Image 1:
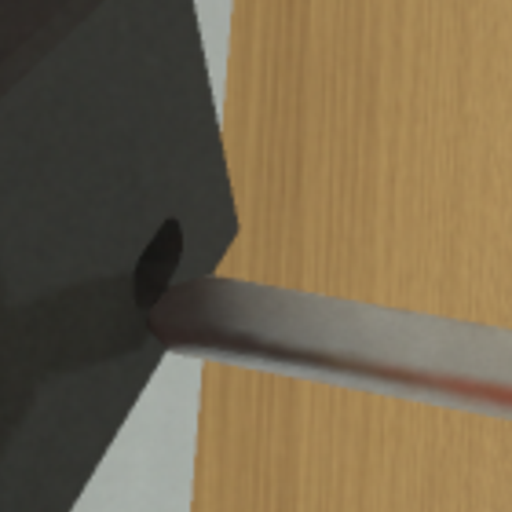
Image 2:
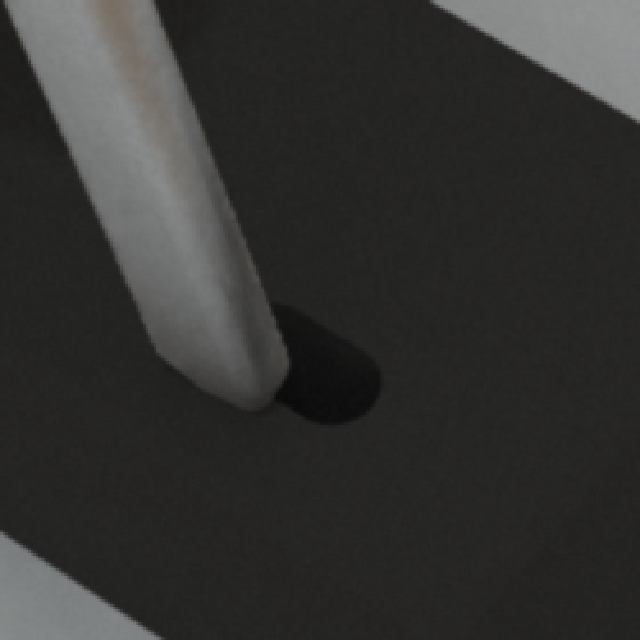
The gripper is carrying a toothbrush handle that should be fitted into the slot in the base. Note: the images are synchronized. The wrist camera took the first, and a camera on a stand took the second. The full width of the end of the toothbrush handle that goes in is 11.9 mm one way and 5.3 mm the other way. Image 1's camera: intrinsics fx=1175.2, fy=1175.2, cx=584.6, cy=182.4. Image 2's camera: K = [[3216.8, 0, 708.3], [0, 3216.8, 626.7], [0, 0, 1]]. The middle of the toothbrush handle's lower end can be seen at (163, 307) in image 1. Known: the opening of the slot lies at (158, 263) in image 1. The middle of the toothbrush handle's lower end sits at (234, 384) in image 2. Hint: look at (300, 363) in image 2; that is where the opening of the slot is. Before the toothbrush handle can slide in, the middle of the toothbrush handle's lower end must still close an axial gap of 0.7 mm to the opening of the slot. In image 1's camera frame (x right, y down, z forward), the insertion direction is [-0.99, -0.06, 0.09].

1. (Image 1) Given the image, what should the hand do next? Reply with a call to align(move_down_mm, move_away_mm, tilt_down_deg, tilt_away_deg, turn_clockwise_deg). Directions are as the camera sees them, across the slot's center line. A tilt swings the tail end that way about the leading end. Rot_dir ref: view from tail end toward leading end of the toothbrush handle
align(-5.3, -1.0, -6, 7, 2)
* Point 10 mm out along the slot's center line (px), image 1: (239, 268)
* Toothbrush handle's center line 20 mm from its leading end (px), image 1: (315, 336)
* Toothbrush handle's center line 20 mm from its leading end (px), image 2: (164, 213)
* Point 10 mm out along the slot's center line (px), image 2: (286, 290)
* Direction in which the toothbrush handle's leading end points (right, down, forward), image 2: [0.13, 0.55, 0.83]
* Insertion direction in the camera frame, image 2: [0.00, 0.47, 0.88]
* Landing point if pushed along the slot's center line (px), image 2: (235, 389)
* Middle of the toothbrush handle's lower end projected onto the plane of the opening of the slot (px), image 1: (157, 307)
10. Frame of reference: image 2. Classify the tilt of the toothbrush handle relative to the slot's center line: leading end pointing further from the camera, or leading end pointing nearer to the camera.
Nearer
